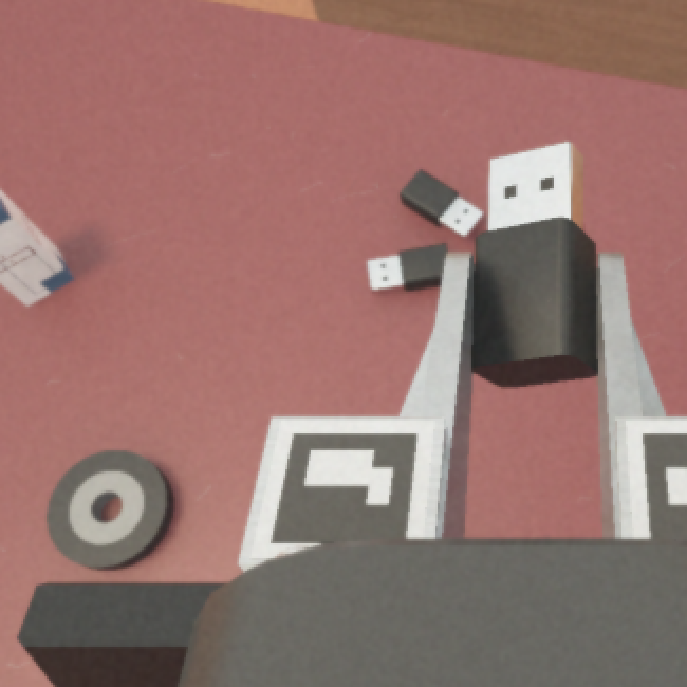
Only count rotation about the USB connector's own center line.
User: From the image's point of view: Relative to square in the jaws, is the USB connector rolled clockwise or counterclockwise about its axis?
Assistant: Counterclockwise
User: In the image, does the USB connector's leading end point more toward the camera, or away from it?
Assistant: Away
